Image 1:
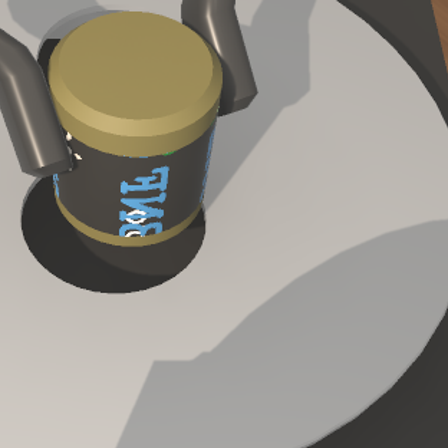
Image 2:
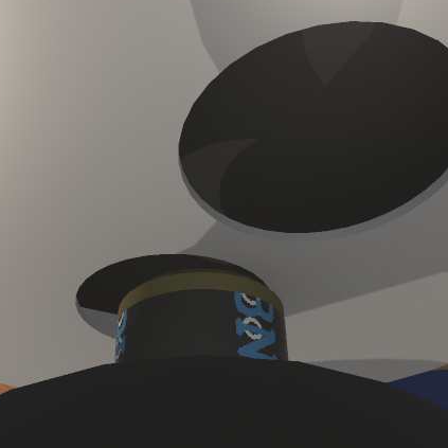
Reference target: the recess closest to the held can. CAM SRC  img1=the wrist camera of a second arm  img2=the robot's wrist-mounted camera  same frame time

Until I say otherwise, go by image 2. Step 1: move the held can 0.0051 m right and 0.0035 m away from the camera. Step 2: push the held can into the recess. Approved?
No. That move goes the wrong way. Move the held can 0.0051 m left and 0.0035 m away from the camera. Then guide it straight in.
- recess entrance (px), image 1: [113, 216]
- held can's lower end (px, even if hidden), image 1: [129, 192]
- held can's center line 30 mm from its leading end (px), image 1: [134, 84]
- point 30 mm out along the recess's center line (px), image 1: [118, 111]
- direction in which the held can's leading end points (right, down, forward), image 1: [-0.04, 0.51, 0.86]
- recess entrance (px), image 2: [175, 308]
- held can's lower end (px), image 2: [201, 306]
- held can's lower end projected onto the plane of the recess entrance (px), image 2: [201, 300]
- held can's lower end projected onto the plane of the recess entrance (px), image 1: [128, 197]
